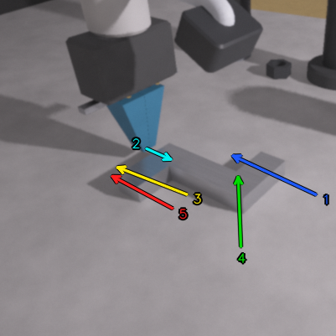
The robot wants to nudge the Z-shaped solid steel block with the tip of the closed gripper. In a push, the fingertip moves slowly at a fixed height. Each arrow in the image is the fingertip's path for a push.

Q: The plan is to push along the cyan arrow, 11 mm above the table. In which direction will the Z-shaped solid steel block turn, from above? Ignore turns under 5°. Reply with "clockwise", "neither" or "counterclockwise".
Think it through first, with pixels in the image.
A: The push goes from [146, 148] to [170, 159].
In the image, it goes mostly right.
The center of mass is at [203, 175].
The push's line passes through the center of mass.
Pushing right, through the center of mass, slides it with almost no turn.
Answer: neither
